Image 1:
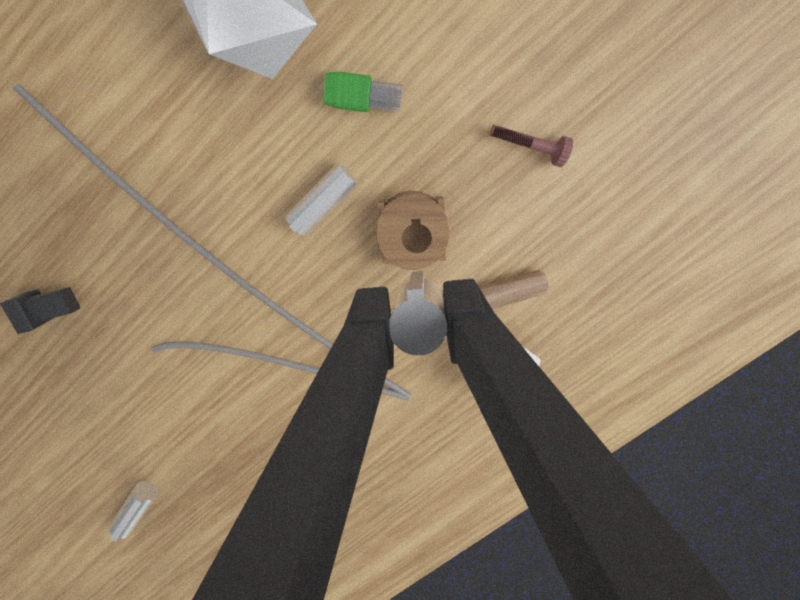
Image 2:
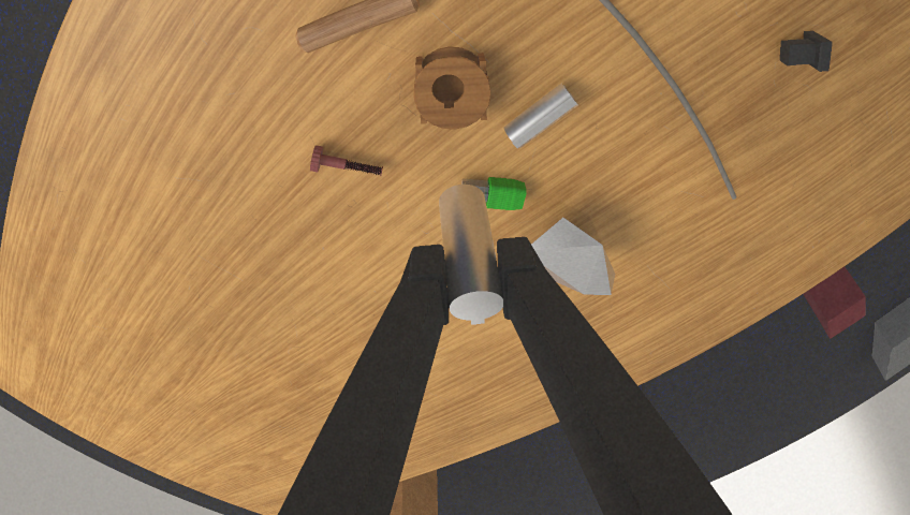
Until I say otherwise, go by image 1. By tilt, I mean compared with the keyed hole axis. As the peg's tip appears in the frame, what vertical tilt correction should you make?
Tip tilted up

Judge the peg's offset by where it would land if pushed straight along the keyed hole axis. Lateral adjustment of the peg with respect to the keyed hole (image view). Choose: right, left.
Right

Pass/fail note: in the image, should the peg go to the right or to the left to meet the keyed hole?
To the right

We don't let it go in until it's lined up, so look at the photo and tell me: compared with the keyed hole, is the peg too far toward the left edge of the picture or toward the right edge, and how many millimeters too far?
Toward the left edge, 2.0 mm

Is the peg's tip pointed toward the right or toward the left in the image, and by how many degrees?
Toward the right, 3°

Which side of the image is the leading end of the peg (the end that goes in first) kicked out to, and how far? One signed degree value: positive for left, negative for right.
-3°

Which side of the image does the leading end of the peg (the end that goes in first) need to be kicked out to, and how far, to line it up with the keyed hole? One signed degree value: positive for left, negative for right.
3°
